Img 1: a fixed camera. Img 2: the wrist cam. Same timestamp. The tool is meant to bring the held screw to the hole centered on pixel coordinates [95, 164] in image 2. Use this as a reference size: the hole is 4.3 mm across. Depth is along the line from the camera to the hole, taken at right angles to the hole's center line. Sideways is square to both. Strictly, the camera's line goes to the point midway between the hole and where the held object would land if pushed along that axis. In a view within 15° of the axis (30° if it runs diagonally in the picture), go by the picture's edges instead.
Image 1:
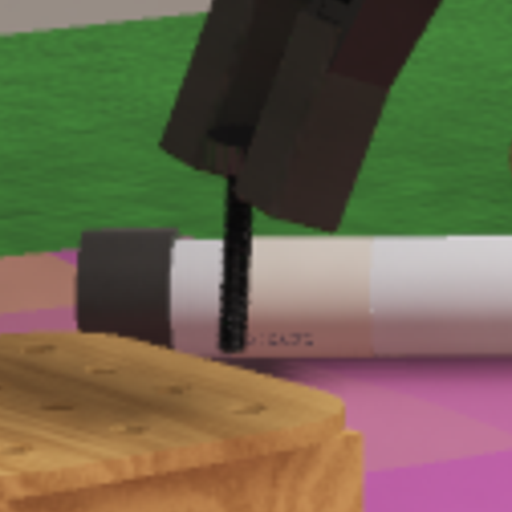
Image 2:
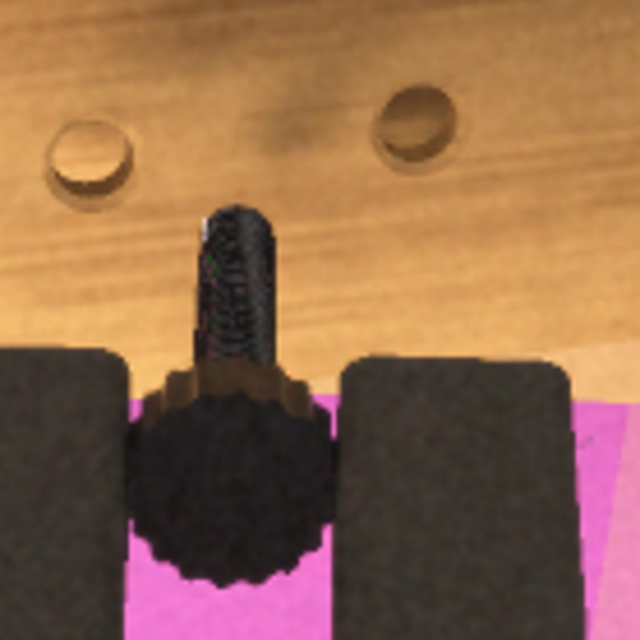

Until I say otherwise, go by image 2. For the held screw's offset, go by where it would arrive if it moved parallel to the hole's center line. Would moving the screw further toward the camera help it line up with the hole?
Yes
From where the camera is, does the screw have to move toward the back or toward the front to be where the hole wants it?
front
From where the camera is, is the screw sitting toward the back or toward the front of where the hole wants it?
back
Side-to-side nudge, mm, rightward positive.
-5.3 mm
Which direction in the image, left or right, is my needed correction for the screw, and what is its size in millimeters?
Left, 5.3 mm
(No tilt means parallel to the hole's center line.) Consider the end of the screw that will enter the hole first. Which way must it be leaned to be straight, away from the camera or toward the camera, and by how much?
Toward the camera, 5°
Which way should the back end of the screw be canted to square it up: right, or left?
It should be canted right.
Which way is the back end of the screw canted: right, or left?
It's canted left.
